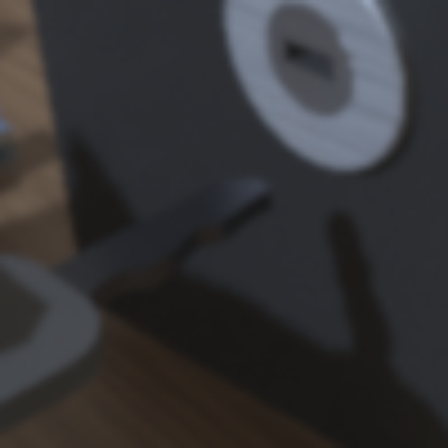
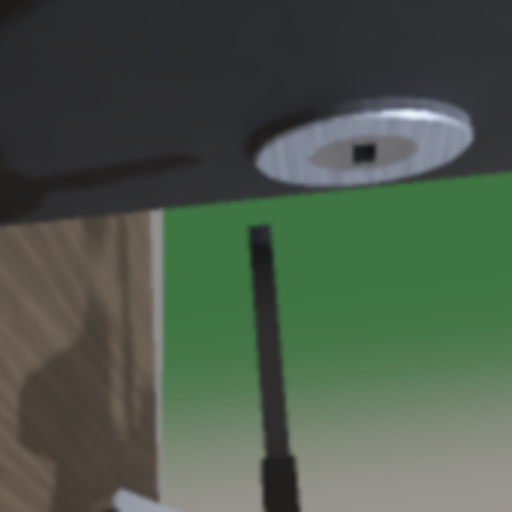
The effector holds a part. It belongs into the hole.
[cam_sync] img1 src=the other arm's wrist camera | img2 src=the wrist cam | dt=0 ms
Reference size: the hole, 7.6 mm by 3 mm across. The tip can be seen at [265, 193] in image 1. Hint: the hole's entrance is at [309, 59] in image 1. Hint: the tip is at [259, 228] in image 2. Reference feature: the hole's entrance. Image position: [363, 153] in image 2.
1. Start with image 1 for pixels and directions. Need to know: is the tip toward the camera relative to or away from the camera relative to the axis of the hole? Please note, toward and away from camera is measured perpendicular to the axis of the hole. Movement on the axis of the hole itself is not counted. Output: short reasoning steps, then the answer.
Image 1: tip at [265, 193], hole at [309, 59]
Image 2: tip at [259, 228], hole at [363, 153]
Let g be the gap along the axis, d the offset away from image 1's camera, and s the offset downward in image 1
s ≈ 10.3 mm
In image 1 it looks 11.2 mm out along the axis: 0.78 g + 0.62 d - 0.02 s = 11.2
In image 2 it looks 7.3 mm out along the axis: 0.95 g - 0.25 d + 0.18 s = 7.3
Solving: g = 7.9 mm, d = 8.4 mm
=> Away
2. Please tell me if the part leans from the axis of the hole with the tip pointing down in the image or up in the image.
Down
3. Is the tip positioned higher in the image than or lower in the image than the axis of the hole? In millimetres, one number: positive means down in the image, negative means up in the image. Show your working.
Tip at [265, 193], hole at [309, 59]
Gap along the axis ≈ 7.9 mm
Pushed straight in, it lands at [314, 164]
Its miss has a component of 93.5 px down in the image
Scale that way ≈ 9.05 px/mm
Offset = 93.5 / 9.05 = 10.3 mm
=> 10.3
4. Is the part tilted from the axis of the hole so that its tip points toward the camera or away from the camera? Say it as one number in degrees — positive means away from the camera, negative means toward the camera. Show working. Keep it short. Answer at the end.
Tip at [265, 193]
30 mm back along its center line: [38, 312]
If it were straight, that would be at [50, 320]
The difference has a component of 6.7 px away from the camera
At about 4.45 px/mm, that's 6.7 / 4.45 = 1.5 mm
Its back end leans asin(1.5 / 30) = 3° that way, so its tip points toward the camera
=> -3
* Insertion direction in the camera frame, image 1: [0.65, -0.46, 0.61]
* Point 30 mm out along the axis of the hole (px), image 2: [394, 407]
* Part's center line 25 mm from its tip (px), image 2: [276, 446]
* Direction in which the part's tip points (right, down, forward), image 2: [-0.11, -0.88, 0.45]
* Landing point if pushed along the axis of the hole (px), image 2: [254, 164]
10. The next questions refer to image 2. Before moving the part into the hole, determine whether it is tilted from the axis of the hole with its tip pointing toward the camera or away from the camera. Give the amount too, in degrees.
Away, 4°
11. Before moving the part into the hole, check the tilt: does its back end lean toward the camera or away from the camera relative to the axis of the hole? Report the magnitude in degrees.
Toward, 4°
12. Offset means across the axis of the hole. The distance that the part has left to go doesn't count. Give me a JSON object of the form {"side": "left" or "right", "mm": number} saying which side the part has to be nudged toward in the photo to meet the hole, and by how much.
{"side": "right", "mm": 13.4}
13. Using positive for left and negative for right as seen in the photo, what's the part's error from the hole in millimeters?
+13.4 mm
